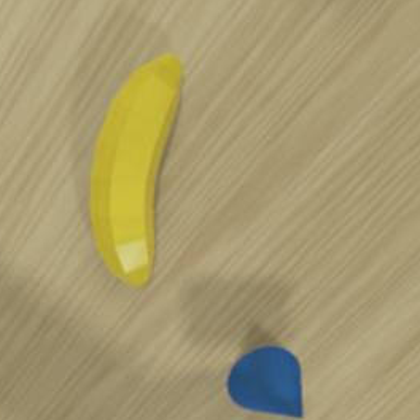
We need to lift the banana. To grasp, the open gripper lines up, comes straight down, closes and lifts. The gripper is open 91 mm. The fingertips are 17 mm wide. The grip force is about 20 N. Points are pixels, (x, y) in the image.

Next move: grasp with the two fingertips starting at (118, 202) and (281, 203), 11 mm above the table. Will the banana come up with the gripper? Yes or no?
No
